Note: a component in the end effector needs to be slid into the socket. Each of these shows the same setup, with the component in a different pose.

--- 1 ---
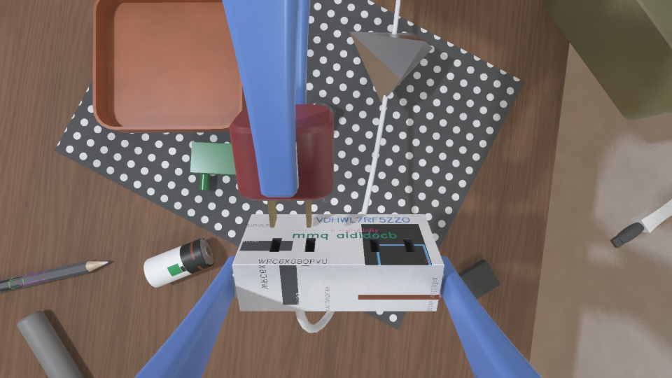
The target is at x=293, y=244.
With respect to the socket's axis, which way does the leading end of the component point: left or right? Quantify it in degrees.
0 deg

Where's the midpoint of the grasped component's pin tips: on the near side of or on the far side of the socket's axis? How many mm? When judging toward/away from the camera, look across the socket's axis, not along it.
0.0 mm

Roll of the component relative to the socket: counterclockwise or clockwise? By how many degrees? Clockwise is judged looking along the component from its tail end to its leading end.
0 deg

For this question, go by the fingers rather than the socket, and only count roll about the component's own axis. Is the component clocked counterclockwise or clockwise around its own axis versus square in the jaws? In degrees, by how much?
0 deg

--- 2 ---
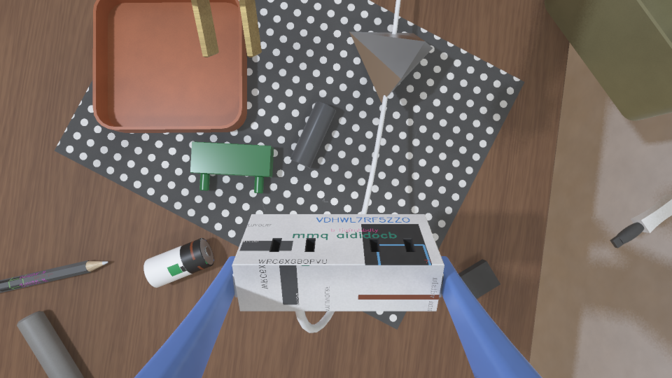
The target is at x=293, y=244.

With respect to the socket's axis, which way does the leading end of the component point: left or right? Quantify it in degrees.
2 deg right

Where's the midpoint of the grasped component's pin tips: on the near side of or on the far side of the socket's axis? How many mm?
2.2 mm to the near side

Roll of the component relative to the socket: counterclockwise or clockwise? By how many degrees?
11 deg clockwise

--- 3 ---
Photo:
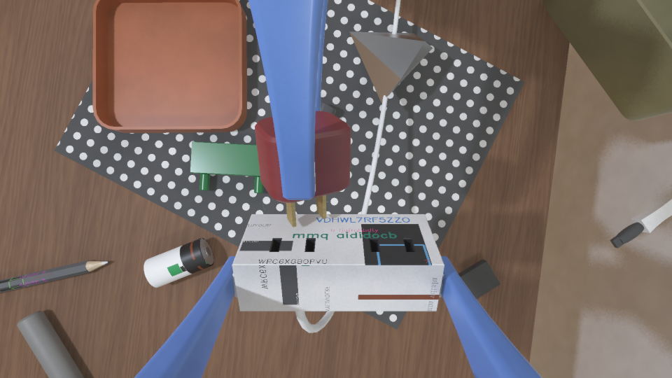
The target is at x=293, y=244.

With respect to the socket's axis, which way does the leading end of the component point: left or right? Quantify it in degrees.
0 deg

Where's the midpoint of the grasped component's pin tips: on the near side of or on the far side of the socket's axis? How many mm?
12.8 mm to the far side

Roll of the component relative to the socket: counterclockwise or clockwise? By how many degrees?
26 deg counterclockwise

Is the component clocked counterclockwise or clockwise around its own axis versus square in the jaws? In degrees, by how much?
26 deg counterclockwise

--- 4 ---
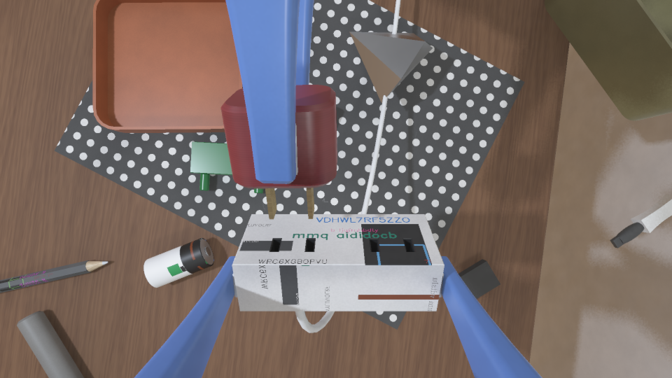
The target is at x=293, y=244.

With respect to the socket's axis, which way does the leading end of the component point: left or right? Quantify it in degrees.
1 deg right

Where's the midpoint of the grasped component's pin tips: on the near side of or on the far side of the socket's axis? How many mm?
6.7 mm to the near side

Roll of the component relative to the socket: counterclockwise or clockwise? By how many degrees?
1 deg clockwise

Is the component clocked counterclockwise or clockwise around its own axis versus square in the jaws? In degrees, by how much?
0 deg

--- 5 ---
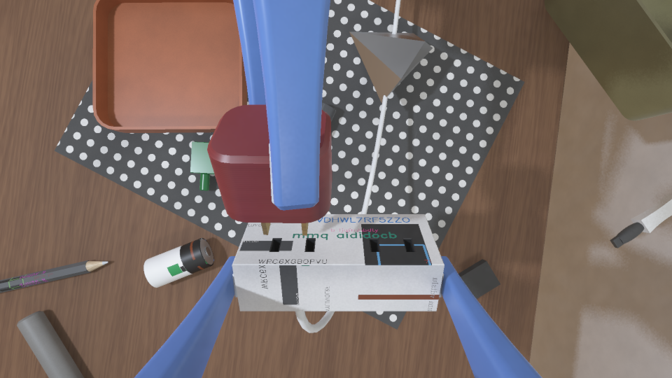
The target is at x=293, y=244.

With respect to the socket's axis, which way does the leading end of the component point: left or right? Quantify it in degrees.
3 deg right

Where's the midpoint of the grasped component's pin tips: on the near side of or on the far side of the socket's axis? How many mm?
8.0 mm to the near side

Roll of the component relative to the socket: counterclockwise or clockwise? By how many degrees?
1 deg clockwise

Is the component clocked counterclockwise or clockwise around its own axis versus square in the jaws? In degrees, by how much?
21 deg clockwise

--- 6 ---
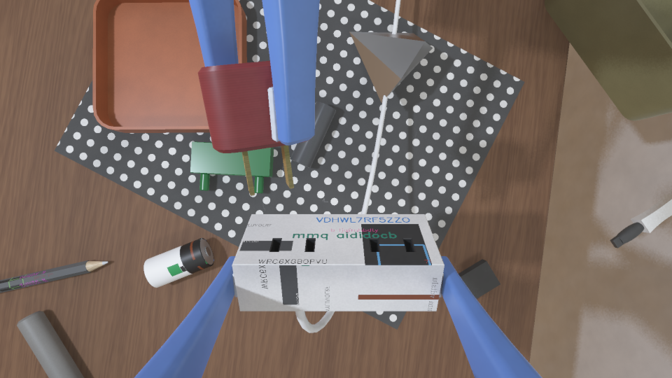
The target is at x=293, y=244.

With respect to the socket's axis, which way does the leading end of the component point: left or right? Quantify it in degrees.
3 deg right

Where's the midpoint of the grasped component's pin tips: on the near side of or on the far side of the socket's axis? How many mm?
1.6 mm to the near side

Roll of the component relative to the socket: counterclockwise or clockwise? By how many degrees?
18 deg counterclockwise

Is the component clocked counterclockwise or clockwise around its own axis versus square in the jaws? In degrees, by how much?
22 deg clockwise

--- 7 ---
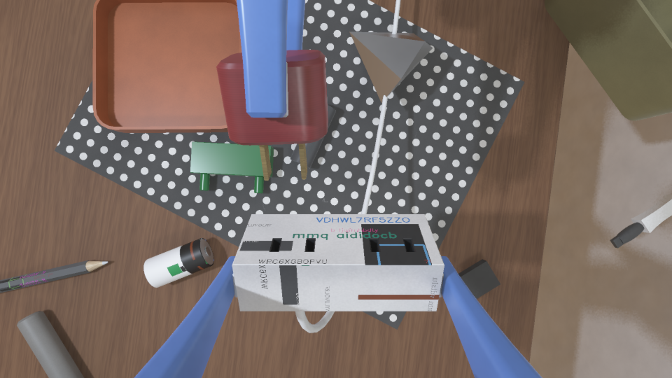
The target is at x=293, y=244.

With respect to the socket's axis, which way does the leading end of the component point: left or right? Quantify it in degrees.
2 deg right

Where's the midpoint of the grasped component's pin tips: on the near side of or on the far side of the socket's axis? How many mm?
4.6 mm to the far side

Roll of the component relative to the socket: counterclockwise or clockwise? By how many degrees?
0 deg

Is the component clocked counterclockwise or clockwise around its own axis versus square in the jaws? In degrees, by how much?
1 deg clockwise

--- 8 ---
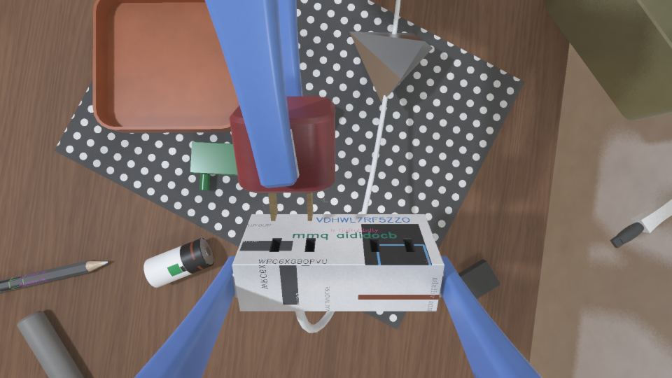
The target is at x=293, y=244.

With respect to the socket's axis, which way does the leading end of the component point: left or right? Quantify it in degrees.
0 deg

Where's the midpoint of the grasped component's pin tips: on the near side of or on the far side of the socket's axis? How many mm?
0.1 mm to the far side

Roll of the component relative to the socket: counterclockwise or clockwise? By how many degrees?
0 deg

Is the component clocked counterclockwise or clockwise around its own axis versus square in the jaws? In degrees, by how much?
0 deg
